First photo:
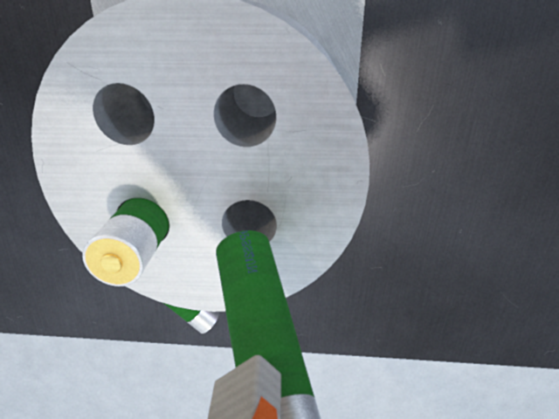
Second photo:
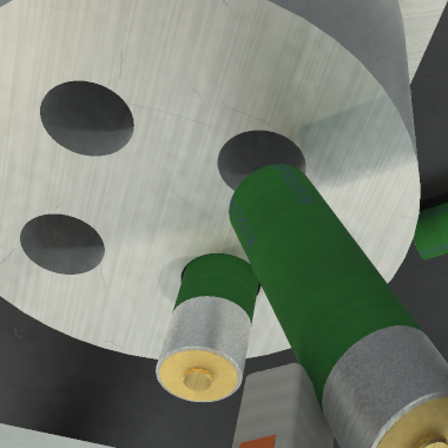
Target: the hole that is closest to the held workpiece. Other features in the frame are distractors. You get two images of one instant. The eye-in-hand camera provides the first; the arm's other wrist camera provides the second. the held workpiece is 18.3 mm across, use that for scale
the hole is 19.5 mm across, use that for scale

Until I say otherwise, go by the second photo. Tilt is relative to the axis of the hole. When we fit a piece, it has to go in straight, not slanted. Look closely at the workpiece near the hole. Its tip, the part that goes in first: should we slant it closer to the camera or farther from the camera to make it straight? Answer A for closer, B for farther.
A
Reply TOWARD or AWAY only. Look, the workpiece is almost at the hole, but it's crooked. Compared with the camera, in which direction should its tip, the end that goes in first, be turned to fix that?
TOWARD
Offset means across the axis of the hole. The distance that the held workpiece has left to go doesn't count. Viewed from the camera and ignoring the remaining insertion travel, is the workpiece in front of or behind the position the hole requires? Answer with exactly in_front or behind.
behind
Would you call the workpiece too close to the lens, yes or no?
No
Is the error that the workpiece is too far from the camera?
Yes
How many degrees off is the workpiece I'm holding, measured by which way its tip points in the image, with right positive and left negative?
-22.5°
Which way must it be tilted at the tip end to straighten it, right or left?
right
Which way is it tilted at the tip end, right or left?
left
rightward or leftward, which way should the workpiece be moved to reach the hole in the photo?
leftward
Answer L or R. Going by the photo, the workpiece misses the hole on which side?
R
